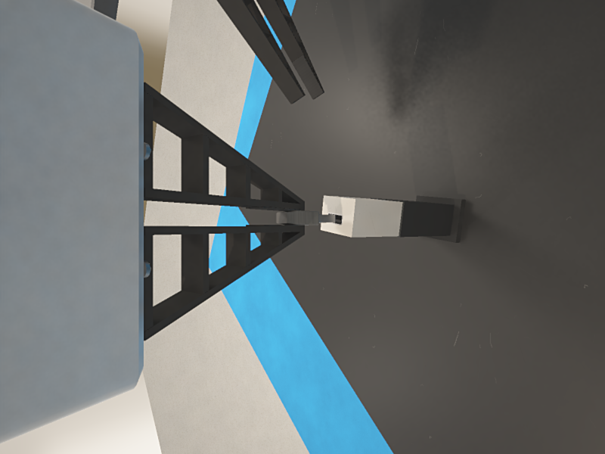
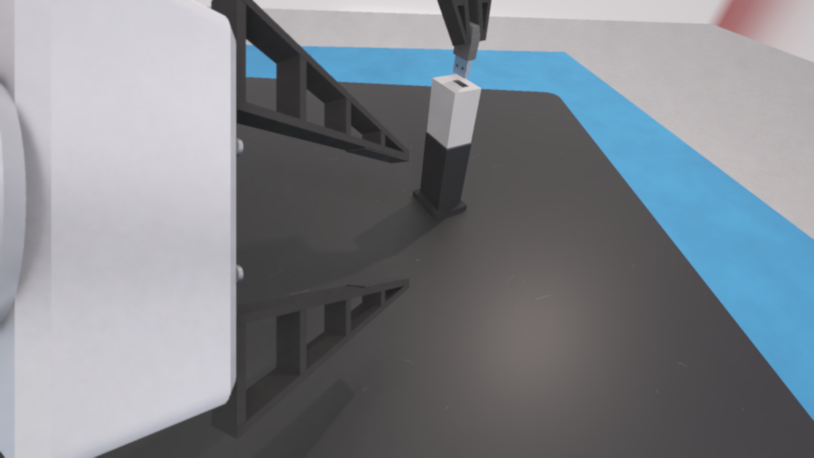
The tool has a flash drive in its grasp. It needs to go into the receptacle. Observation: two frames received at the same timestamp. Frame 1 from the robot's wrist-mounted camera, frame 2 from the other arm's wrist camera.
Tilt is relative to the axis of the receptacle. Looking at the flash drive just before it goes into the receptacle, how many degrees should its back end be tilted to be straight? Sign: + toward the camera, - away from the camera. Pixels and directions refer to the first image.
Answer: +3.0°

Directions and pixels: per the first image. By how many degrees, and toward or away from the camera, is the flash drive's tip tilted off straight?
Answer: 3.0 degrees, toward the camera.

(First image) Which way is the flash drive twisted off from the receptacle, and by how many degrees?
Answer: Counterclockwise, 8.2°

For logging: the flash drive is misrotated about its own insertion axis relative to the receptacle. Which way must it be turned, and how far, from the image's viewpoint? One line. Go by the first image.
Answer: clockwise 8.2 degrees
